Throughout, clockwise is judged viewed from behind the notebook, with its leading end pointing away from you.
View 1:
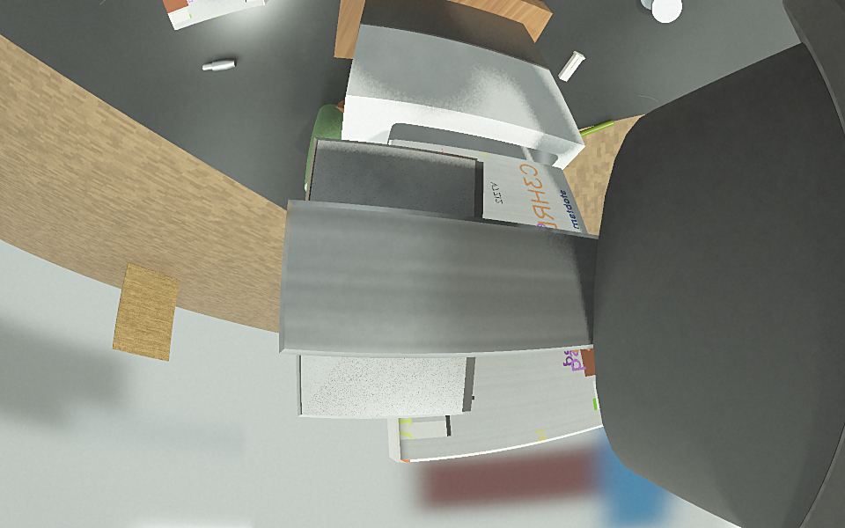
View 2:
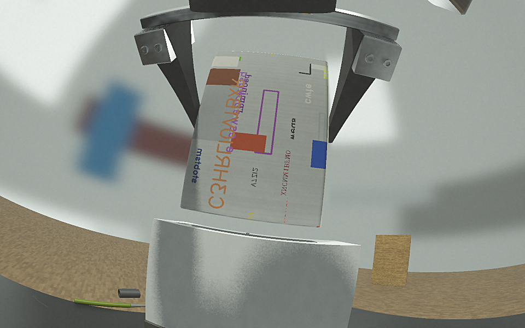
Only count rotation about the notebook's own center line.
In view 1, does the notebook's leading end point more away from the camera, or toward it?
away
